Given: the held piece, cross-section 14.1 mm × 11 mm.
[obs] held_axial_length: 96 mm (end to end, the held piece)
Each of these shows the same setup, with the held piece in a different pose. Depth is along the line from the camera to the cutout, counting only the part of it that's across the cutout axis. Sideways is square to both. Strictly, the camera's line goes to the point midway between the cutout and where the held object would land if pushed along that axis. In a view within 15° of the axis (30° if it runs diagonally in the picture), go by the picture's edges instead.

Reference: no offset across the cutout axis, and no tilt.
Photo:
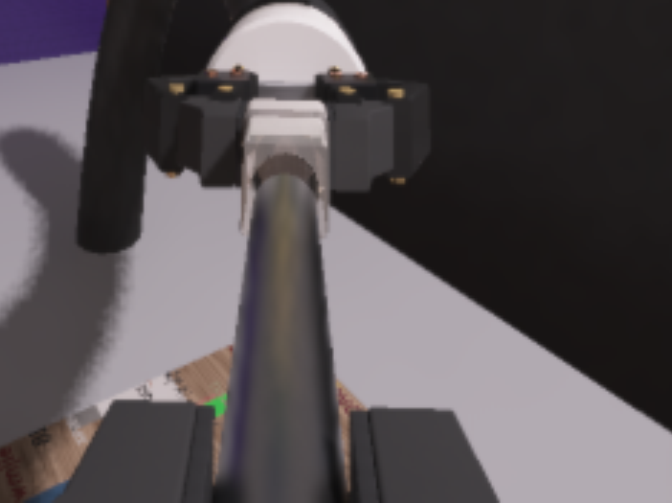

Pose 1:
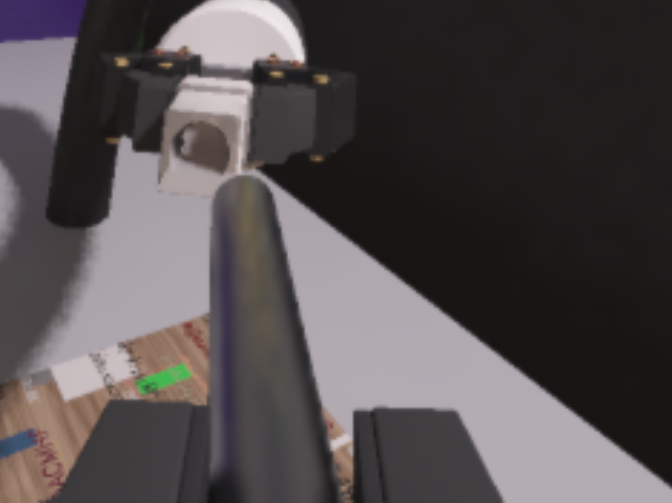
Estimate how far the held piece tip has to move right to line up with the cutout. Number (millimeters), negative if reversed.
-13.6
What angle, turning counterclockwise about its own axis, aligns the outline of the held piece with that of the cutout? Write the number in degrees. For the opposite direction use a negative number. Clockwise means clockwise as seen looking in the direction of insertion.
-23
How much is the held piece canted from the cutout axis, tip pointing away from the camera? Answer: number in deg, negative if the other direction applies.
+2
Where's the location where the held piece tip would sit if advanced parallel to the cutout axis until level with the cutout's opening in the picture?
(250, 164)

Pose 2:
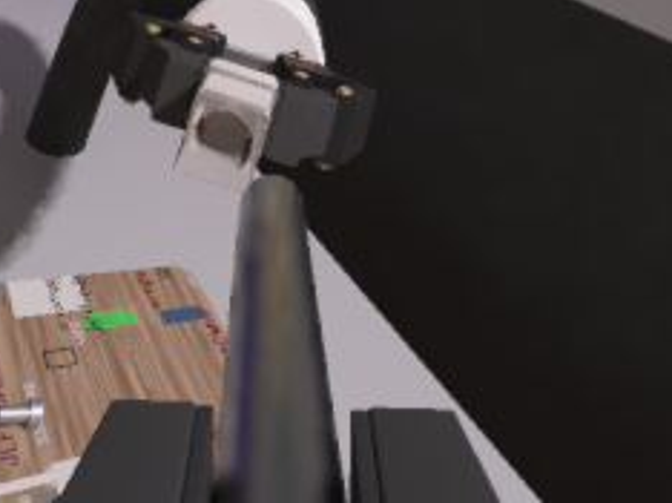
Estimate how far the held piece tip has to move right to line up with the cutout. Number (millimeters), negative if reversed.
-14.7
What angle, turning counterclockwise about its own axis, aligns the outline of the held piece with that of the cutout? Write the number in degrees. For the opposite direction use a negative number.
-19
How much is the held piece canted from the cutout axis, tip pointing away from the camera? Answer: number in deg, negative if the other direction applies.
+2
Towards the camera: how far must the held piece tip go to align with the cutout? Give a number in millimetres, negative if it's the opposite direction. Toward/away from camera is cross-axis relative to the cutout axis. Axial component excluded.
+1.7
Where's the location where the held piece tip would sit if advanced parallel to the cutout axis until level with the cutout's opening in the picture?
(275, 162)

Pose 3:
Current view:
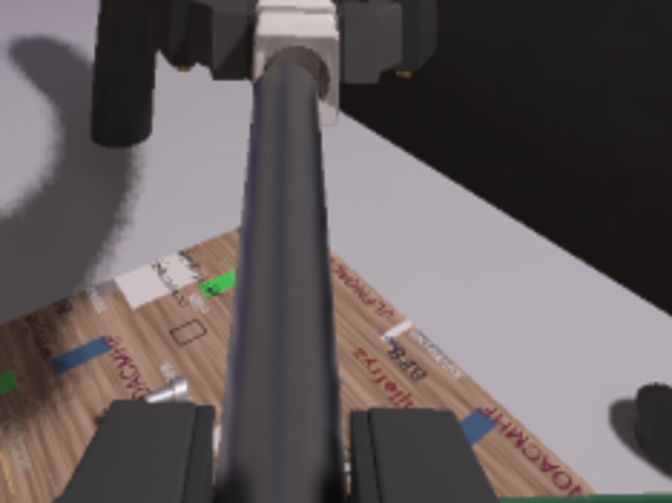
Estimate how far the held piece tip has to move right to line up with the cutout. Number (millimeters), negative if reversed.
+2.3
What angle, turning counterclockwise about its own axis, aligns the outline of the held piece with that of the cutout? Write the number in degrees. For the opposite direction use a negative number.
+21
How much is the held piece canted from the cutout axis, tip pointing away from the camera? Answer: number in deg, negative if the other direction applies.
-12
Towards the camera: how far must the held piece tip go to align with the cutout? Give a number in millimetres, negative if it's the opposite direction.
-1.1
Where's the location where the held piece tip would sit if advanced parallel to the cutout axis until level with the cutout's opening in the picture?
(286, 75)

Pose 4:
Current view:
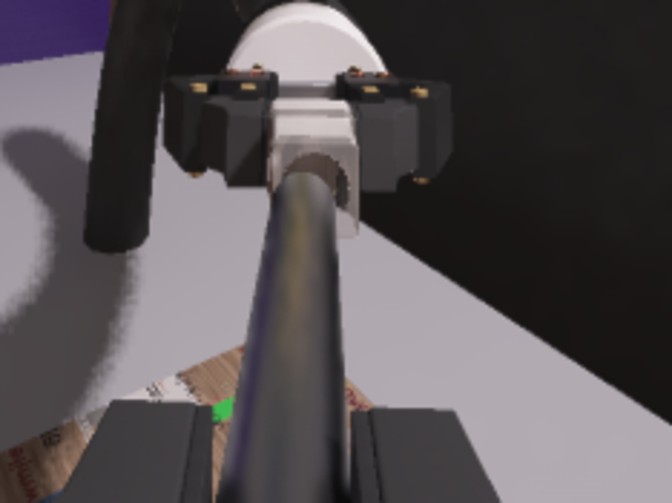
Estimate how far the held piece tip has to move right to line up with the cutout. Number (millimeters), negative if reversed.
+2.9
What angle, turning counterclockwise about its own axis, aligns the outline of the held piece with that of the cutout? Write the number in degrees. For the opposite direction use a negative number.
-7
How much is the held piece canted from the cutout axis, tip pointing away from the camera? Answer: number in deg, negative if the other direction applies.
0
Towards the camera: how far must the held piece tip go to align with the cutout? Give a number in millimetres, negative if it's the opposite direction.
-0.3
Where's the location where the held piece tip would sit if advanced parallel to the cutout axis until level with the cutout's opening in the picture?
(302, 189)

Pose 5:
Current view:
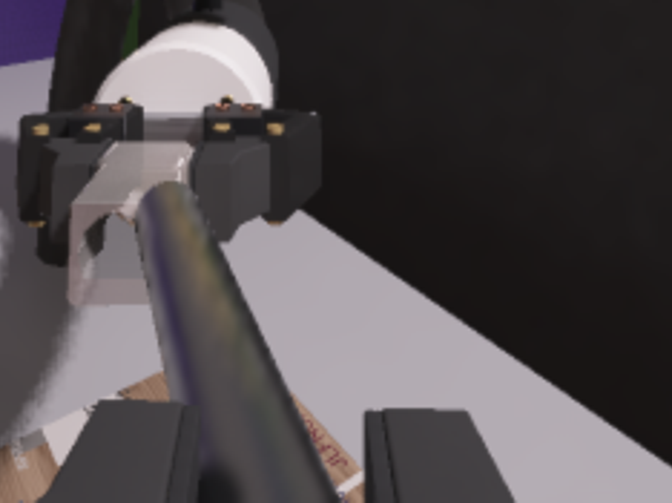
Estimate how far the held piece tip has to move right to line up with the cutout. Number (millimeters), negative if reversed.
-6.4
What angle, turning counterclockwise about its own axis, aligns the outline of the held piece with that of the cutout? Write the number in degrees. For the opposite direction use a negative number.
-18
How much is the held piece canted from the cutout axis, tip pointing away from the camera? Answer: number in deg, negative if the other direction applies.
+9
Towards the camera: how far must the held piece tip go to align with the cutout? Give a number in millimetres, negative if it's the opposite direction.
-12.5
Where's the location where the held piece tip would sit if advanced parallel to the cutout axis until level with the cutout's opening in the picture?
(168, 211)
